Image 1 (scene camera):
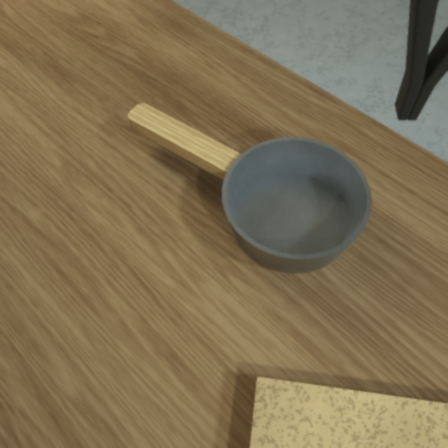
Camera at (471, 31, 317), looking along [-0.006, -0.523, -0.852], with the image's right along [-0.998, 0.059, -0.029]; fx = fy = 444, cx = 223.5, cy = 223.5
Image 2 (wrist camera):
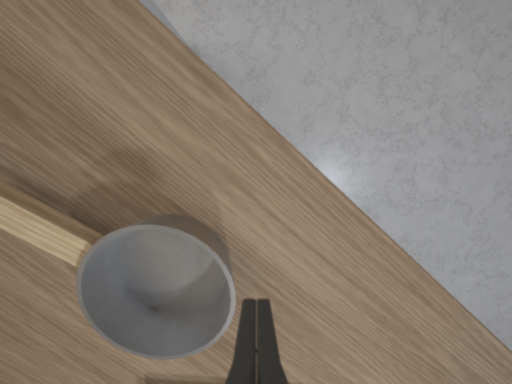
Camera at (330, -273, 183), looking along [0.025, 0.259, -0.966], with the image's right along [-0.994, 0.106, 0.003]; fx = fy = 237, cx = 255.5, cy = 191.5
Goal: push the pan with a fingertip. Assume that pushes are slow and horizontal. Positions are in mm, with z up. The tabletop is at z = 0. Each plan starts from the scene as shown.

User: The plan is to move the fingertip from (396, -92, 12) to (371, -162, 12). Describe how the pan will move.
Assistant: It slides, and turns counterclockwise by about 40° (seen from above).

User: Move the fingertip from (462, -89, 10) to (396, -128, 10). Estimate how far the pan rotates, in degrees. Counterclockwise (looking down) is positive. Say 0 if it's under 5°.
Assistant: 34

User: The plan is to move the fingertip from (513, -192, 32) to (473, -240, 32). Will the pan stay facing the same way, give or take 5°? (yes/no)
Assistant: no

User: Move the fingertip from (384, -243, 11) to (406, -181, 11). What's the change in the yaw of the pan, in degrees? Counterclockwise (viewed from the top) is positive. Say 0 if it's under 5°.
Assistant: -6
